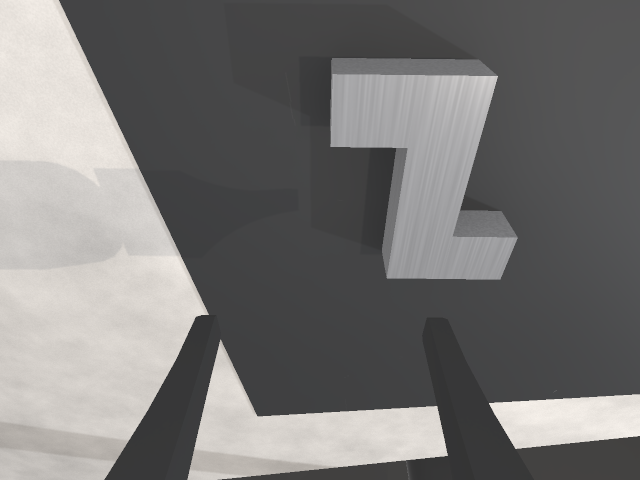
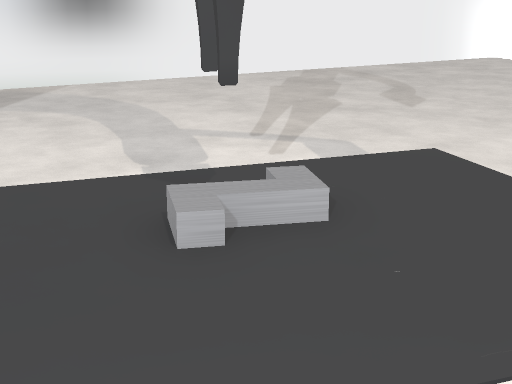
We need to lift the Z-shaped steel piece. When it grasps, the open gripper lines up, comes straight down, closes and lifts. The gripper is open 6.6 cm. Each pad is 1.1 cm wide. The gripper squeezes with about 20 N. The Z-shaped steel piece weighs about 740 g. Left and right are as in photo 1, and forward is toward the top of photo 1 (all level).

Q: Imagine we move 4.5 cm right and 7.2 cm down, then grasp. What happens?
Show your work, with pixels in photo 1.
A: Open fingertips: (349, 201) and (491, 202)
Their height above the table: 1.2 cm
Way in: clear.
The fingers overlap it by 1.0 cm from their tips.
Width at the pads: 2.6 cm
Once gripped, the pads press on it head-on.
Weight: about 740 g
Center of mass: (426, 183), 1.0 cm horizontally from the middle of where it's gripped
The pads can hold that.
Answer: It's held firmly, and lifts cleanly.
